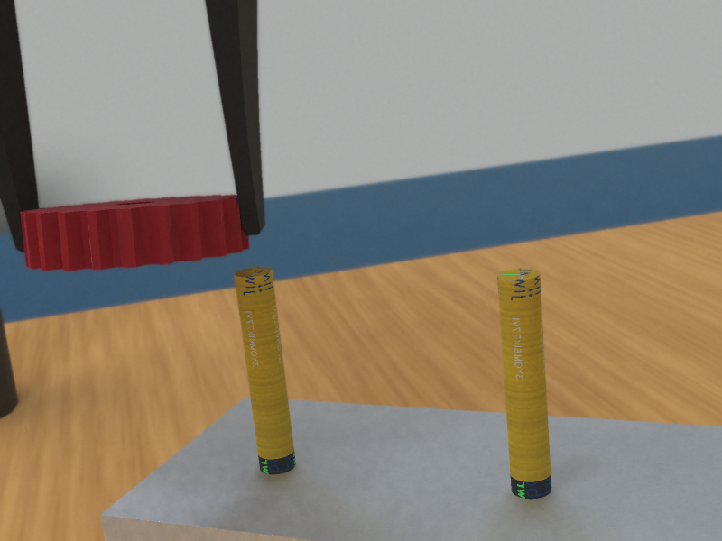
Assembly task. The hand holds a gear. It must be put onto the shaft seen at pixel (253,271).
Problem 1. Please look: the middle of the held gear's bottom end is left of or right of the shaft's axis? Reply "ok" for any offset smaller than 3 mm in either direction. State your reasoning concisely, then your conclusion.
Leading end at (140, 255), shaft at (253, 271)
Gap along the axis ≈ 6.3 mm
Pushed straight on, it lands at (144, 280)
Its miss has a component of 108.9 px left
Scale that way ≈ 4.12 px/mm
Offset = 108.9 / 4.12 = 26.4 mm
Answer: left
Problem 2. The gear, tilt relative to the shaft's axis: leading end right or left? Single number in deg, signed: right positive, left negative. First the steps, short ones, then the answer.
Leading end at (140, 255)
10 mm back along its center line: (136, 215)
If it were straight, that would be at (134, 216)
The difference has a component of 2.3 px right
At about 4.2 px/mm, that's 2.3 / 4.2 = 0.5 mm
Its back end leans asin(0.5 / 10) = 3° that way, so its leading end points left
Answer: -3
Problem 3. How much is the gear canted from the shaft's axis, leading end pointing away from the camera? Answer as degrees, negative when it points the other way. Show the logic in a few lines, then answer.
Leading end at (140, 255)
10 mm back along its center line: (136, 215)
If it were straight, that would be at (134, 216)
The difference has a component of 0.9 px farther from the camera
At about 0.74 px/mm, that's 0.9 / 0.74 = 1.2 mm
Its back end leans asin(1.2 / 10) = 7° that way, so its leading end points closer to the camera
Answer: -7
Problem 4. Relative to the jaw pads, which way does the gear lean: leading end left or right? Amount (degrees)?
left, 1 degree
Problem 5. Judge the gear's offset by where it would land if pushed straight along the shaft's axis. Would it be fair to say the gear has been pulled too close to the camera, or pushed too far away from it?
pushed
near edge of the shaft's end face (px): (254, 276)
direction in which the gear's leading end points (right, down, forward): [0.07, 0.99, 0.12]
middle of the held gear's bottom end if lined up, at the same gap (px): (249, 246)
